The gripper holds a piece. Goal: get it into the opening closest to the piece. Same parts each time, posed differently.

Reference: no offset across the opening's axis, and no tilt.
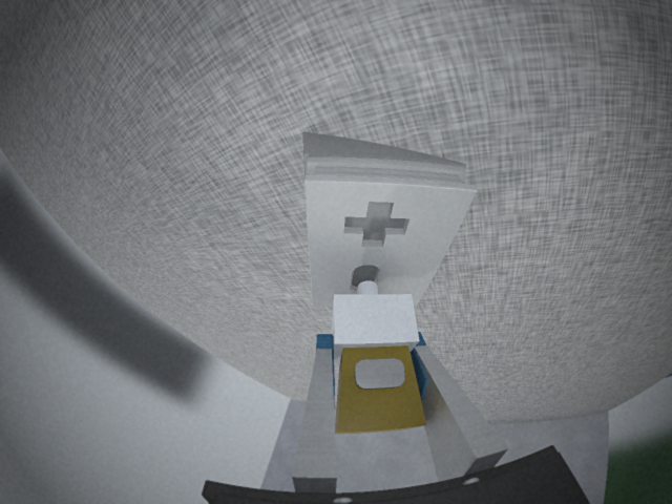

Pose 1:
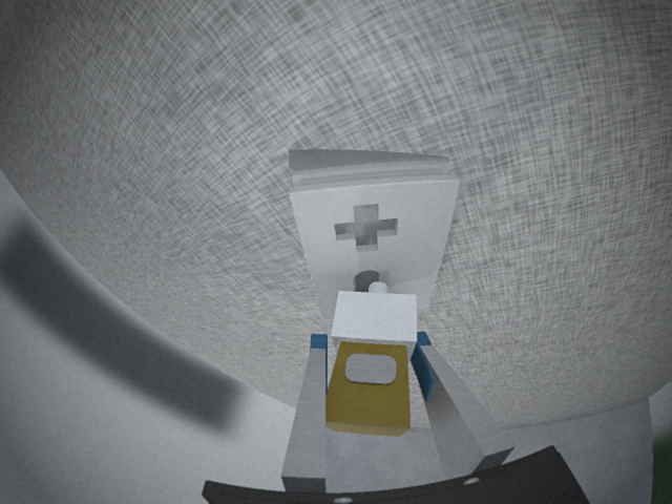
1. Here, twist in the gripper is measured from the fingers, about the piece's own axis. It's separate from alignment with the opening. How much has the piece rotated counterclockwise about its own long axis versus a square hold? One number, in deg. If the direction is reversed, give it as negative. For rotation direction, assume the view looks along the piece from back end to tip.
8.2
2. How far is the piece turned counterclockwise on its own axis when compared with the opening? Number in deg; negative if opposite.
0.5
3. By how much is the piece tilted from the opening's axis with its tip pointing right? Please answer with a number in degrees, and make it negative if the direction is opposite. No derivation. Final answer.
10.5
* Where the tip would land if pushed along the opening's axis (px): (377, 286)
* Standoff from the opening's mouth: 5 mm

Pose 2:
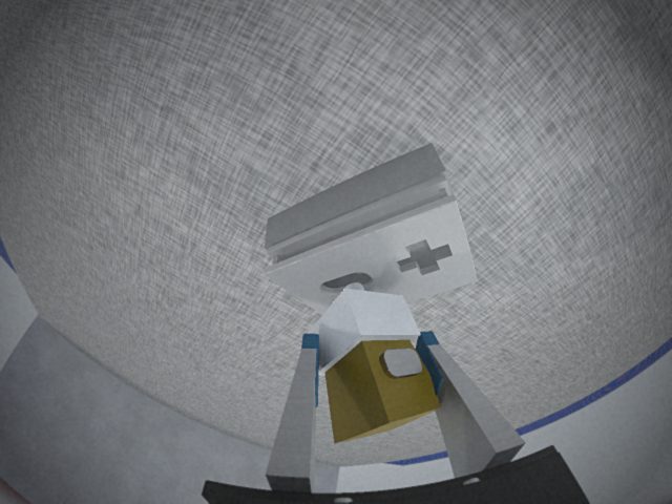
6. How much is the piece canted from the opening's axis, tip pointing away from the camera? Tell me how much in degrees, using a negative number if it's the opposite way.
4.1
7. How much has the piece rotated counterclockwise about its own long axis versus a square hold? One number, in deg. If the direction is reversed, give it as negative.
-27.4
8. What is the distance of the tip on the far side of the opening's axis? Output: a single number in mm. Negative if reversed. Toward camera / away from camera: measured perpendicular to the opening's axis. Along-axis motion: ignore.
6
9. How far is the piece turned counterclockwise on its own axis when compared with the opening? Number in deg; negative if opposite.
29.0
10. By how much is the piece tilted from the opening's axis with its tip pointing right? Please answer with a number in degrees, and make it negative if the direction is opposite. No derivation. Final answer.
-13.9
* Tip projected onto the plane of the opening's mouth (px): (346, 289)
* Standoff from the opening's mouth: 4 mm

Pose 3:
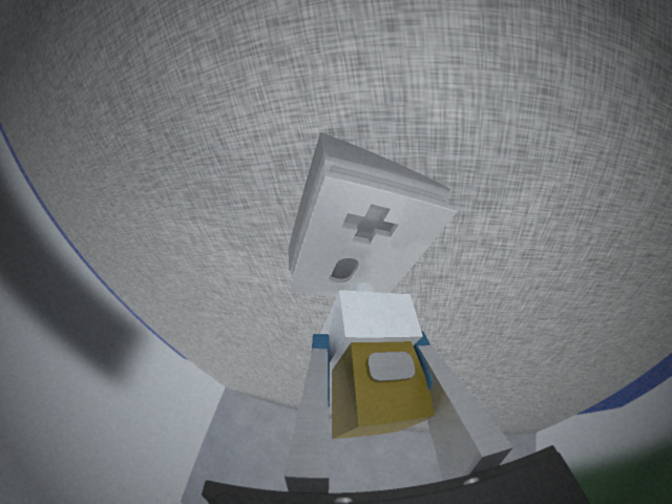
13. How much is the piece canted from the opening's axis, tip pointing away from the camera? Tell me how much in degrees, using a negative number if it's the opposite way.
4.8
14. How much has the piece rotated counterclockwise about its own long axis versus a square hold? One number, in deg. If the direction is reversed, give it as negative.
-12.2
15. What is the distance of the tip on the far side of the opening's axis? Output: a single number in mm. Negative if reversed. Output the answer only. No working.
-10
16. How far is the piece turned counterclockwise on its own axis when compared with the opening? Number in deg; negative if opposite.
2.0
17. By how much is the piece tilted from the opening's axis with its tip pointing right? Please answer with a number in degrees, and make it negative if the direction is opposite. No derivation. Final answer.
-5.2
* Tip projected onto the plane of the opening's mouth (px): (356, 261)
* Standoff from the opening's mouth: 22 mm

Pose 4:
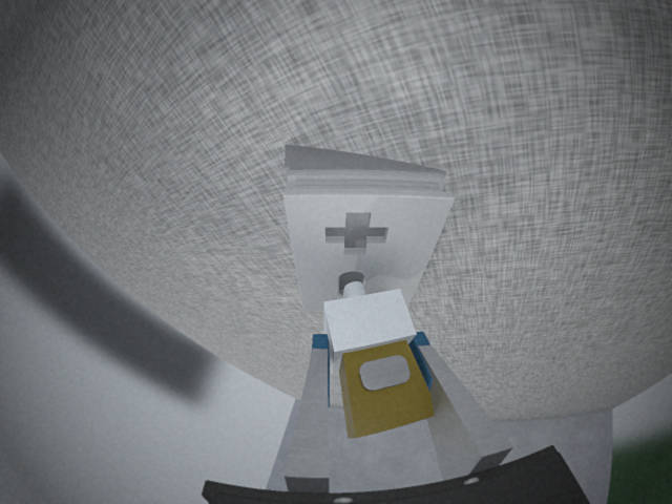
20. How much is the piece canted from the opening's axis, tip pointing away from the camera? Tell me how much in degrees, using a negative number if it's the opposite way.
-1.3
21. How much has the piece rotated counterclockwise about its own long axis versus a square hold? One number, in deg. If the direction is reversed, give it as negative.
0.0
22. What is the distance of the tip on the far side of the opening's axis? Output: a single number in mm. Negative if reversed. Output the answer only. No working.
-6
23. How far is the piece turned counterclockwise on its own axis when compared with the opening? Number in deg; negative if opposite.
-1.5
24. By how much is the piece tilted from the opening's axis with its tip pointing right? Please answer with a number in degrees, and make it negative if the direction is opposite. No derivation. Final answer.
-10.8
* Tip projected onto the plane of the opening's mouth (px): (351, 280)
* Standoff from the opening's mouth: 8 mm

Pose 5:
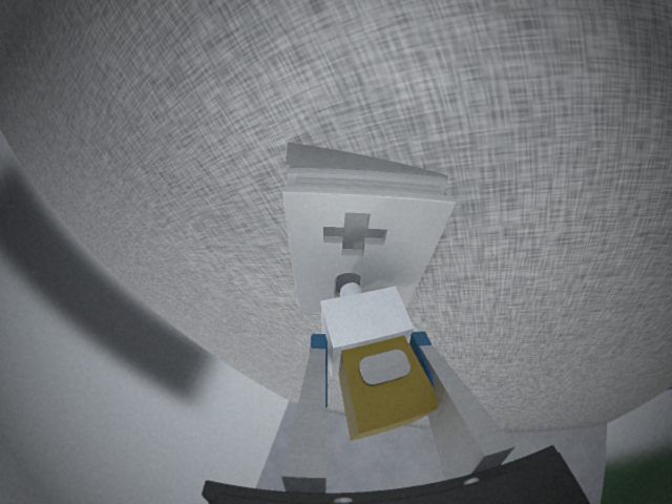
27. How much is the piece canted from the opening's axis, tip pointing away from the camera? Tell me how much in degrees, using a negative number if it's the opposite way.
2.7
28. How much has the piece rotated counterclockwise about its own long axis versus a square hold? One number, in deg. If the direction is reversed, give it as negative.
0.4
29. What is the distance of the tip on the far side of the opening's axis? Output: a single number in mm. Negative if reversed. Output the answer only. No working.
-3
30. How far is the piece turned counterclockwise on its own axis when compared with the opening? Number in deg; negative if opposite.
0.0
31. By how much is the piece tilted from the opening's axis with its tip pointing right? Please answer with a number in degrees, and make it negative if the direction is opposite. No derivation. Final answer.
-15.1
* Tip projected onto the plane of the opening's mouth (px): (348, 285)
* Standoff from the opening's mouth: 7 mm

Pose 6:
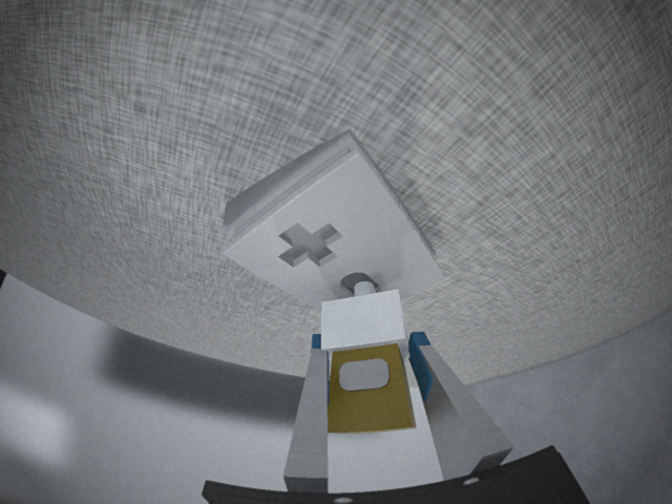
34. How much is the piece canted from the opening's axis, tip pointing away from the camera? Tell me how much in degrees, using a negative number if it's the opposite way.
-1.9
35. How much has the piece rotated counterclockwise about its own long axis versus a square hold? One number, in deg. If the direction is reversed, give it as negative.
19.7
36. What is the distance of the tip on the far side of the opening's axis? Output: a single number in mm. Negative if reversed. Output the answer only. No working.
4
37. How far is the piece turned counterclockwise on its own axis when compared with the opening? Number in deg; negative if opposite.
-17.3
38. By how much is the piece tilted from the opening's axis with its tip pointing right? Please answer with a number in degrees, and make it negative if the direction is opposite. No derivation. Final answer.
9.2
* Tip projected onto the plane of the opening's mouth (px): (366, 290)
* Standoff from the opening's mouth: 1 mm
